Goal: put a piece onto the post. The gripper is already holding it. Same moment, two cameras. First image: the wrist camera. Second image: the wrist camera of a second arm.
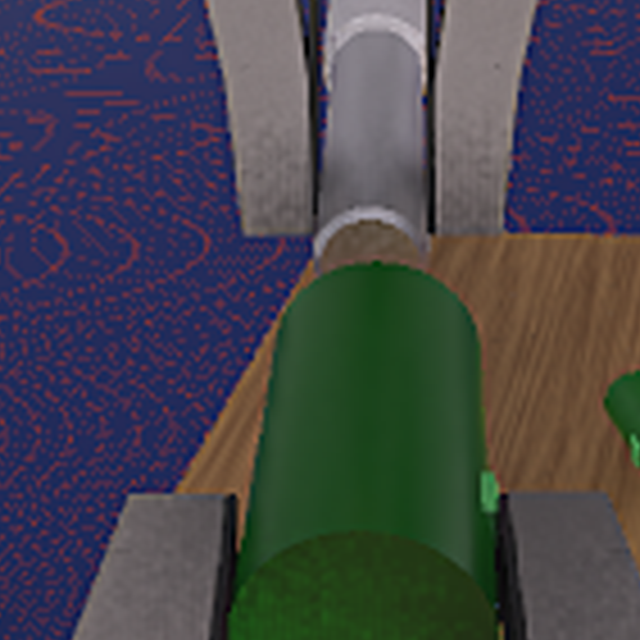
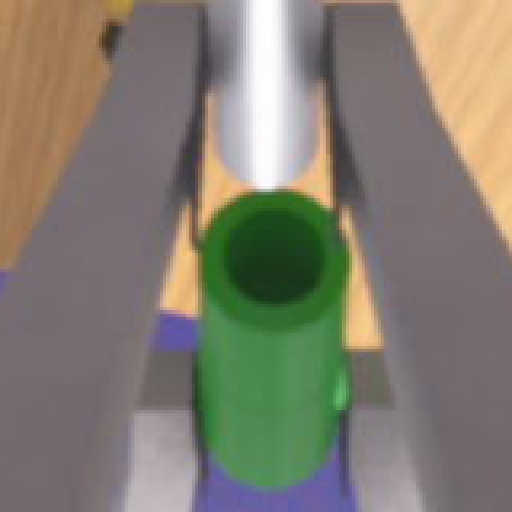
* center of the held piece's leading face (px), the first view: (377, 352)
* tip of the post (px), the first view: (370, 264)
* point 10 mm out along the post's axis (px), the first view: (368, 306)
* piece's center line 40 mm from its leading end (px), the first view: (365, 604)
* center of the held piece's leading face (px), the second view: (274, 255)
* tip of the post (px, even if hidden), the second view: (266, 143)
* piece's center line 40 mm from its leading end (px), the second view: (269, 398)
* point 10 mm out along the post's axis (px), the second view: (266, 189)
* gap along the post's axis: 23 mm
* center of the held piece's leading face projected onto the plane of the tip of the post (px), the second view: (275, 154)
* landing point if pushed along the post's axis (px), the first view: (380, 252)
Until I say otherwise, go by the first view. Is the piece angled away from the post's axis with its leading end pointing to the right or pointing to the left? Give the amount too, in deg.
right, 1°
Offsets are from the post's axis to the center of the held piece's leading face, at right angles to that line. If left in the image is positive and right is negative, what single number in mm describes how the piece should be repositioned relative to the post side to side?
+1 mm
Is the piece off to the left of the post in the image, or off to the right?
It's off to the right.
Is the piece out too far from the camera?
No
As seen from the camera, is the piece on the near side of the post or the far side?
near
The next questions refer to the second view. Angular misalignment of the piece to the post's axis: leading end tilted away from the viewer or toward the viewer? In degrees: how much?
0°
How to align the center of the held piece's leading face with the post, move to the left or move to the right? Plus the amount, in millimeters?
left, 1 mm
